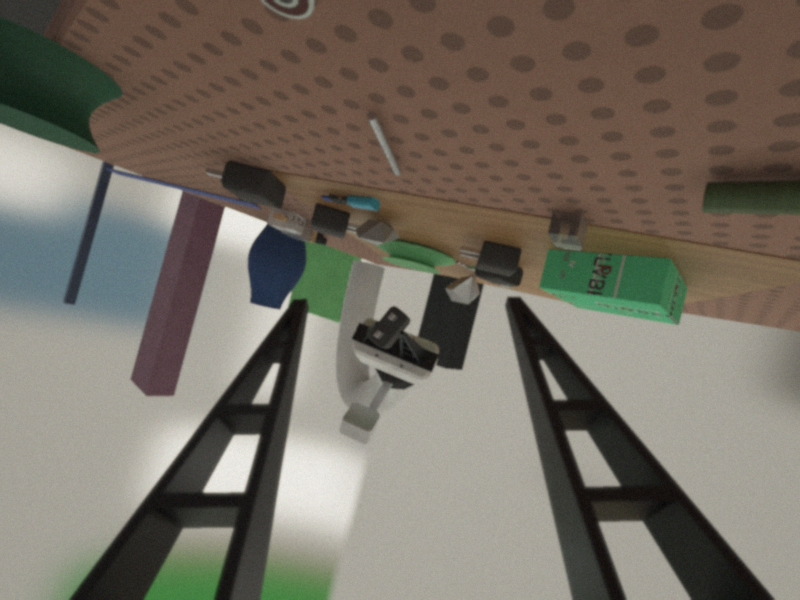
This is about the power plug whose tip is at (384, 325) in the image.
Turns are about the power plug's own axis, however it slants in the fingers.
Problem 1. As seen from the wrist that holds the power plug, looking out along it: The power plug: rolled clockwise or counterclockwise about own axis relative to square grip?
counterclockwise

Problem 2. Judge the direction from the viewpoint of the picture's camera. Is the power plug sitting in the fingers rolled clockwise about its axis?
yes

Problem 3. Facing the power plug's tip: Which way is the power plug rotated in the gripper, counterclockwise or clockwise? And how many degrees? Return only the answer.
clockwise, 18 degrees
